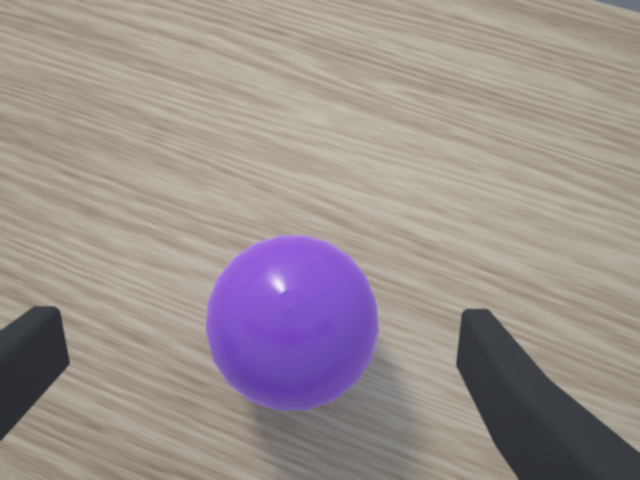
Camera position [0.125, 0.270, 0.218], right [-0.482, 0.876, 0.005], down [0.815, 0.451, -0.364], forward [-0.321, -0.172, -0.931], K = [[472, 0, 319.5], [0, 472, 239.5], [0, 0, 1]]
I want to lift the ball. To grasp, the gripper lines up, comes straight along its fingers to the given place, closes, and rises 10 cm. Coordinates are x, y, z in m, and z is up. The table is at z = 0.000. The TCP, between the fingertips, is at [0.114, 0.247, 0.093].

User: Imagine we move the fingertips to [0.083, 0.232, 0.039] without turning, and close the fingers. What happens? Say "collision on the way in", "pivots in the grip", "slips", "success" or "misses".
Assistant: success

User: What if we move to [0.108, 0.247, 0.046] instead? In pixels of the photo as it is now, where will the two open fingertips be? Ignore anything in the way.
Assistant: [141, 346] and [427, 348]

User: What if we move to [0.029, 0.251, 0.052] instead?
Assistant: [261, 173] and [519, 175]
